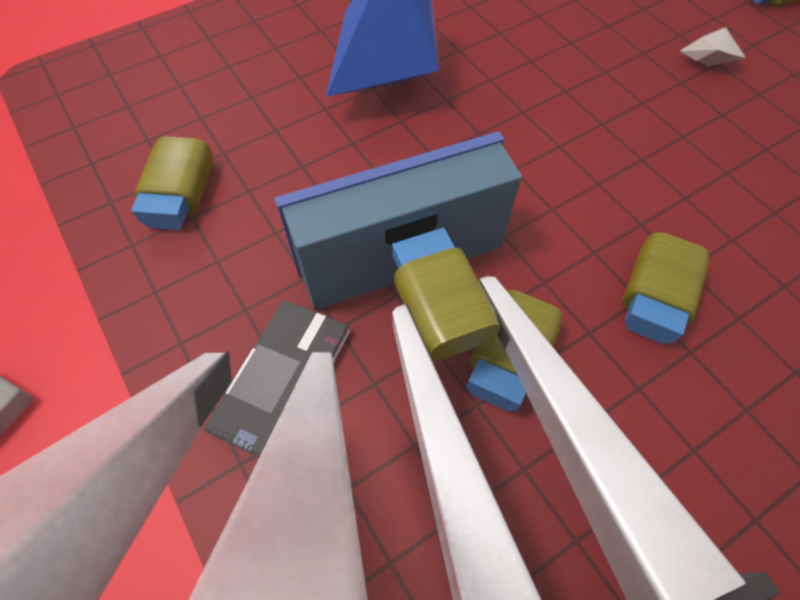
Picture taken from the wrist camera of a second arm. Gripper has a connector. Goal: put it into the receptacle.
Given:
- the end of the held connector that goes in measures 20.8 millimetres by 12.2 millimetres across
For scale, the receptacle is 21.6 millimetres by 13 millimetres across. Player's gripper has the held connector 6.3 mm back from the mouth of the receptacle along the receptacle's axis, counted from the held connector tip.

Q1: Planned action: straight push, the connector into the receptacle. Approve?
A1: Yes. It's lined up and straight, so guide it straight in.
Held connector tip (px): (417, 244)
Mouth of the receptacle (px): (411, 232)
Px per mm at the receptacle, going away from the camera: 1.4
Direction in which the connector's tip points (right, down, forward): [-0.36, -0.82, 0.44]
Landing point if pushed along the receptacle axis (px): (411, 232)
